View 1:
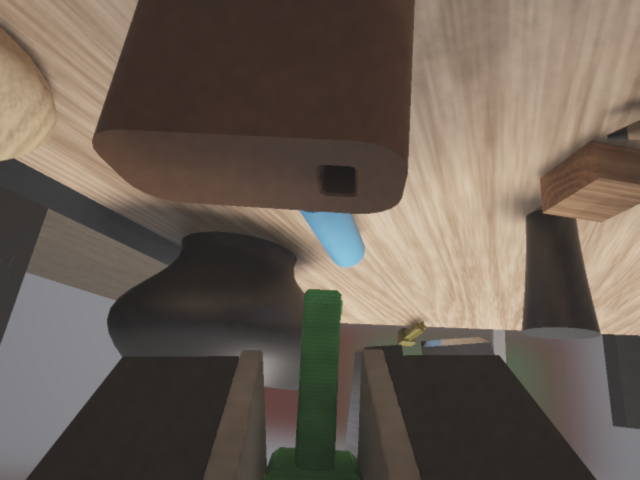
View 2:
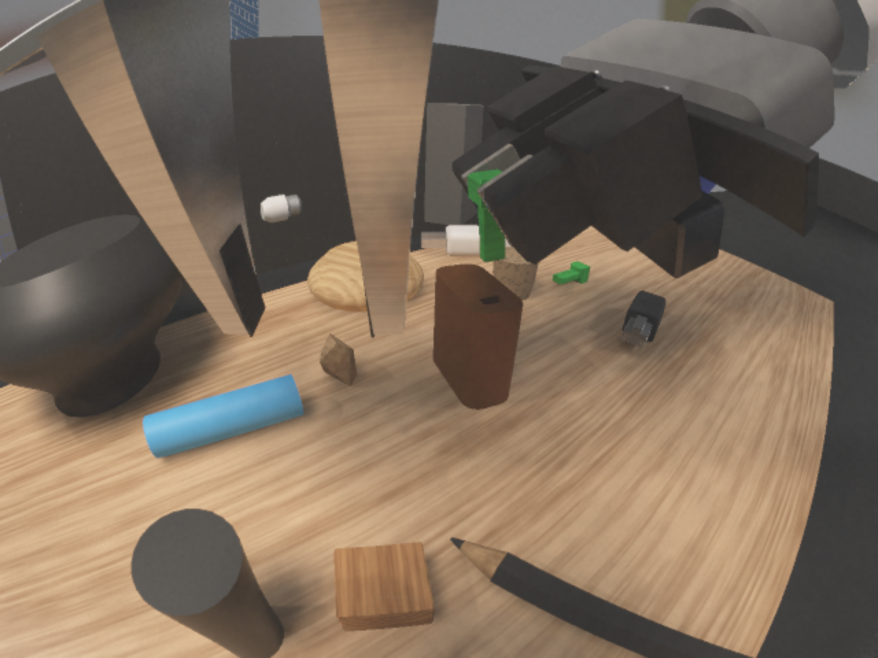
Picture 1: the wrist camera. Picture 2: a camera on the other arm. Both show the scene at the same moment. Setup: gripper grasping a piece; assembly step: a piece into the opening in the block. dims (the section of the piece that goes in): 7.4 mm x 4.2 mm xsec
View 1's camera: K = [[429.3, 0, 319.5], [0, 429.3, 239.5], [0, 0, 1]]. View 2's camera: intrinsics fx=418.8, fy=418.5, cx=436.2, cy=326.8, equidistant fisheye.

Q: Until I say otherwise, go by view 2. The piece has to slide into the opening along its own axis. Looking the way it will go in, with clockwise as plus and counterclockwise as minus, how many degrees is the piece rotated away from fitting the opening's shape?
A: +5°
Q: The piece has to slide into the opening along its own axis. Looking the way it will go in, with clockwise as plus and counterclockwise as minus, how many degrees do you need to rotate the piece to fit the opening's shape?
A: -5°
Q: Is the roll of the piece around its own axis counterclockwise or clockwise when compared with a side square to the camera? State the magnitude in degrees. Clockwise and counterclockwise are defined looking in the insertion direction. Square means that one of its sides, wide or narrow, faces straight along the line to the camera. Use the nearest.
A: Counterclockwise, 23°
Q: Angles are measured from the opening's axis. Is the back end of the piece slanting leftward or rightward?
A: It slants leftward.
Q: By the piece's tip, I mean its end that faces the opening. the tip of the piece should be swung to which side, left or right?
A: left
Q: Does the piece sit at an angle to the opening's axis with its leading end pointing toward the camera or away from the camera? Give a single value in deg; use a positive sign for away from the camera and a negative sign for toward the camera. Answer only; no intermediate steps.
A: +6
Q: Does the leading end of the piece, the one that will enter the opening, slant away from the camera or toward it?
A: away
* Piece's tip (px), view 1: (322, 292)
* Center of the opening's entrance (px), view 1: (337, 182)
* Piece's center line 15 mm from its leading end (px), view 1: (316, 425)
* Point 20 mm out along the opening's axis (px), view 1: (321, 338)
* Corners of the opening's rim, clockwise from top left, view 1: (317, 165), (355, 167), (355, 196), (322, 194)
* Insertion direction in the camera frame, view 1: [0.10, -0.93, 0.34]
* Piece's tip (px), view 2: (492, 258)
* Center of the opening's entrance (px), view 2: (492, 299)
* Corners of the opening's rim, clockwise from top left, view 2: (478, 298), (499, 295), (505, 300), (485, 304)
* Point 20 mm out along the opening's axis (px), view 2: (497, 242)
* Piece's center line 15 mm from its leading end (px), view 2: (491, 214)
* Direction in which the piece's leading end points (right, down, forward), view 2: [0.08, 0.80, 0.59]
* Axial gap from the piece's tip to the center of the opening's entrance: 14.4 mm
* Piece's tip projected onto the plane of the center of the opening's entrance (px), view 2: (488, 299)
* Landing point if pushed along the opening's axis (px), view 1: (334, 185)
